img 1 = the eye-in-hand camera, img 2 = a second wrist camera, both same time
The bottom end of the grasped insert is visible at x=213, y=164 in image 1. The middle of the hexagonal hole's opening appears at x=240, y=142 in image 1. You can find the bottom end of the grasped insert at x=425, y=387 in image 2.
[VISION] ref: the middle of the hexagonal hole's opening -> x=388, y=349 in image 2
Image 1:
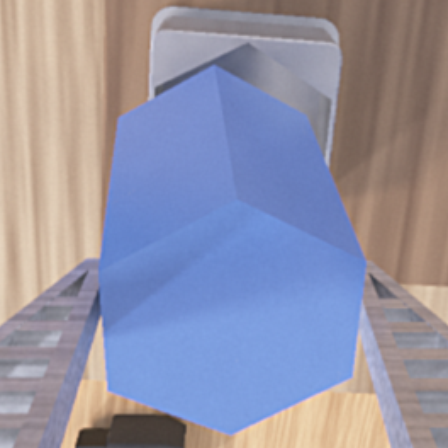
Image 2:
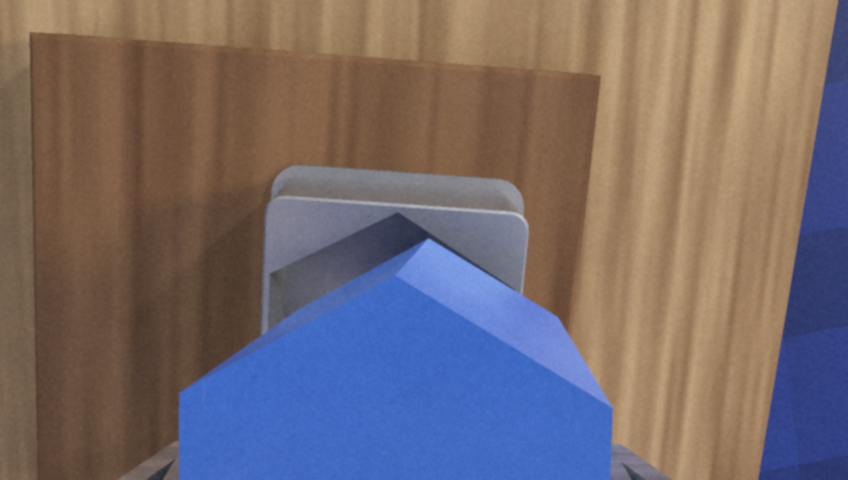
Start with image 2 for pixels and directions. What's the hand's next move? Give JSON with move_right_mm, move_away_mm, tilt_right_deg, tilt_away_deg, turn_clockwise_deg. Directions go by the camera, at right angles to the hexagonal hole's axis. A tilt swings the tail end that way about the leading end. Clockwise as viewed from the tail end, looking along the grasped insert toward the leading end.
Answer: {"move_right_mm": -5.5, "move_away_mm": -0.3, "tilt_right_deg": 5, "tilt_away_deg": 8, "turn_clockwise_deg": 3}
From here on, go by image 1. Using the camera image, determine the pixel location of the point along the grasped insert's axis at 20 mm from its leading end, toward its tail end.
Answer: x=219, y=217
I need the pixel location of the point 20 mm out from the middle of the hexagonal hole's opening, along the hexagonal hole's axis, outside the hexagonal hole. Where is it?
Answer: x=241, y=173
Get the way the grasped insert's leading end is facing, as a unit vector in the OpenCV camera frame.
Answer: [-0.11, -0.46, 0.88]
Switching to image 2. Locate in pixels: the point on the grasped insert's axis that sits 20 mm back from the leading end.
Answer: x=415, y=426
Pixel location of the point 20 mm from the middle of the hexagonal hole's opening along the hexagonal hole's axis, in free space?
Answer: x=385, y=398
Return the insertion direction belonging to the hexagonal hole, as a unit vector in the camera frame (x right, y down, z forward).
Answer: [-0.02, -0.21, 0.98]
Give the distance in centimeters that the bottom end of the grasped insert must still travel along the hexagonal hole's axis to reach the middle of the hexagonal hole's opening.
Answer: 1.54 cm
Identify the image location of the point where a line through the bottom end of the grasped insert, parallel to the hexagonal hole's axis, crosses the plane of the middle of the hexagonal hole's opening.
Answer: x=423, y=350
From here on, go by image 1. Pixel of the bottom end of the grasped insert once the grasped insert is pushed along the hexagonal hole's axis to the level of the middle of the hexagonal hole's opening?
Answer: x=215, y=141
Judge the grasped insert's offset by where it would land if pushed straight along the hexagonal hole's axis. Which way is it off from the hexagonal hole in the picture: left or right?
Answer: Left
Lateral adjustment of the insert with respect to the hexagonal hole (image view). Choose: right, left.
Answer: Right
